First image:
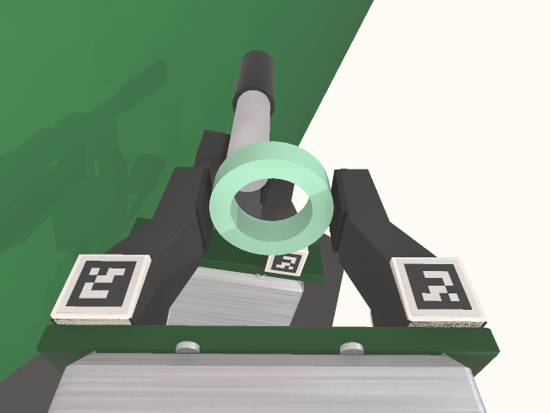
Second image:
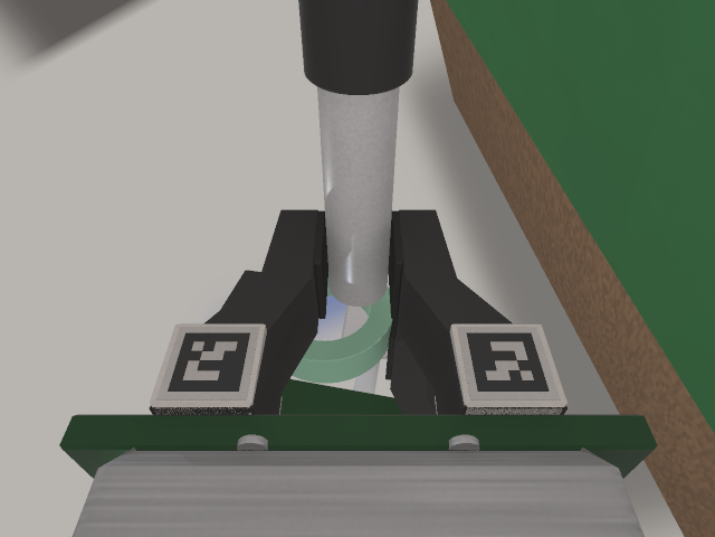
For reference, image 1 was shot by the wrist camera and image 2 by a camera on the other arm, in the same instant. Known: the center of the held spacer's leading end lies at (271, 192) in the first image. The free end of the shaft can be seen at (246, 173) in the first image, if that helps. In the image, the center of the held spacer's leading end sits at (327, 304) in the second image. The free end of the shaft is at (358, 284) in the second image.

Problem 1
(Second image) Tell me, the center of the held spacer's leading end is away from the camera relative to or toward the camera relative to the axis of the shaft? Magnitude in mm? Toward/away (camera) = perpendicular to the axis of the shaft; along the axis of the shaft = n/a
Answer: Away, 1.1 mm

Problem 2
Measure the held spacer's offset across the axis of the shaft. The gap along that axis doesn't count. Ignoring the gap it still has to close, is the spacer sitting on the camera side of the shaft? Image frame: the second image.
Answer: No

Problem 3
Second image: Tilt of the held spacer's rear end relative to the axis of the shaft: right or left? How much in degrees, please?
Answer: 0 deg

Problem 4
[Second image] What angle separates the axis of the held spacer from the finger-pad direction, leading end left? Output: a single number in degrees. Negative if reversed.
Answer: 0
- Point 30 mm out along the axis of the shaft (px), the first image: (240, 228)
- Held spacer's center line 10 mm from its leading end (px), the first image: (271, 210)
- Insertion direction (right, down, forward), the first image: [0.00, -0.62, 0.79]
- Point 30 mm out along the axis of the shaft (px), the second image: (358, 346)
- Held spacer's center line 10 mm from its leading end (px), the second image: (328, 325)
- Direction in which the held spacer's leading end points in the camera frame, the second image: [0.00, -0.72, -0.70]
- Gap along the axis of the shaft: 9.5 mm
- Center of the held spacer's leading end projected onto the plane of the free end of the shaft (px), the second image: (325, 283)
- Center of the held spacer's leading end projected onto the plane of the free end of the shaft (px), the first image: (271, 177)
